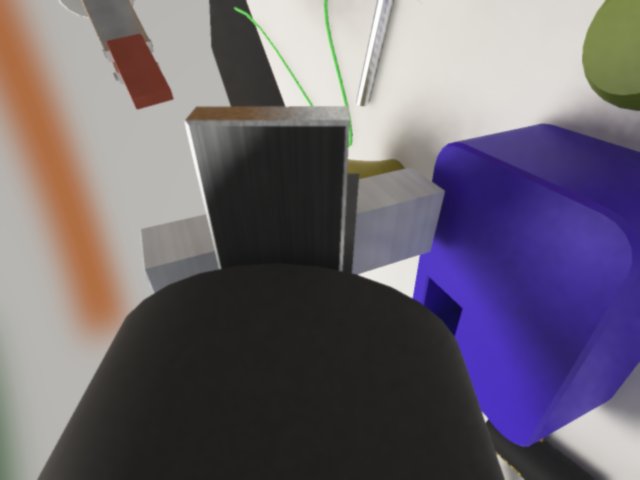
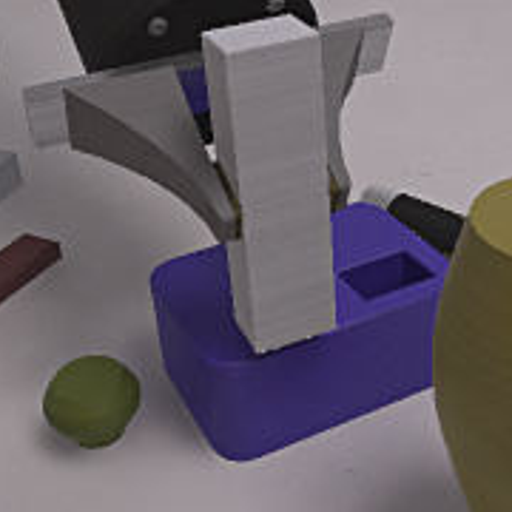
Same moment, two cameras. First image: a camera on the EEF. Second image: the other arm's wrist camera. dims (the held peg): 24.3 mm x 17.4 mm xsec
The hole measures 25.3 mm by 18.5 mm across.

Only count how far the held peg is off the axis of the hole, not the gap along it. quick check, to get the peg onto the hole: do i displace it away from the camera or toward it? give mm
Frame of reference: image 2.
away from the camera, 31 mm
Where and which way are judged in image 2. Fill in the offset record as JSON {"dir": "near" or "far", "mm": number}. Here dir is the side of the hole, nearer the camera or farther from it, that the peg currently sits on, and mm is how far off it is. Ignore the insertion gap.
{"dir": "near", "mm": 31}
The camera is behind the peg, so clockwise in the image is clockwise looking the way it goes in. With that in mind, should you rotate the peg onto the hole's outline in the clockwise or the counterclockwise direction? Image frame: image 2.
Rotate it in the counterclockwise direction.
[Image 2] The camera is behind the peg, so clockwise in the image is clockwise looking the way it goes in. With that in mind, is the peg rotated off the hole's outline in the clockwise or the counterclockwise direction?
It's rotated off in the clockwise direction.
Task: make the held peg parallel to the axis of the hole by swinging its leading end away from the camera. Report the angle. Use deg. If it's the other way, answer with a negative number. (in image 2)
0
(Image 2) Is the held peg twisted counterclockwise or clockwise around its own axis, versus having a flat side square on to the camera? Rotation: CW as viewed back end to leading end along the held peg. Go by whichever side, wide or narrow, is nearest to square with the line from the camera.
counterclockwise
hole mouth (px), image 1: x=438, y=316
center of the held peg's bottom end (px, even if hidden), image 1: x=422, y=209
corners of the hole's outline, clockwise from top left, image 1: x=427, y=277, x=461, y=308, x=448, y=354, x=419, y=322
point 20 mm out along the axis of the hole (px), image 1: x=394, y=333
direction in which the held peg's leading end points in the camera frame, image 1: [0.92, -0.25, 0.30]
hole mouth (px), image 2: x=385, y=273
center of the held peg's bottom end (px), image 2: x=285, y=325
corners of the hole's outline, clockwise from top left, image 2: x=336, y=271, x=403, y=248, x=435, y=275, x=366, y=299
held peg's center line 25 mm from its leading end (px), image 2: x=279, y=252
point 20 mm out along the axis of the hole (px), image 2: x=384, y=219
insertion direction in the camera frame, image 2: [0.07, 0.87, 0.48]
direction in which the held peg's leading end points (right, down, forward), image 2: [0.07, 0.87, 0.48]
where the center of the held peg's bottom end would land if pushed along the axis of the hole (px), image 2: x=286, y=337
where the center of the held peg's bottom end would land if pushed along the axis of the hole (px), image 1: x=432, y=206
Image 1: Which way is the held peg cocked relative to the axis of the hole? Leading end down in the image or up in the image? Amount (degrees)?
0°
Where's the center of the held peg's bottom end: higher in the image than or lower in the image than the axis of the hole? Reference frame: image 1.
higher
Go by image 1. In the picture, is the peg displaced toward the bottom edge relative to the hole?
No
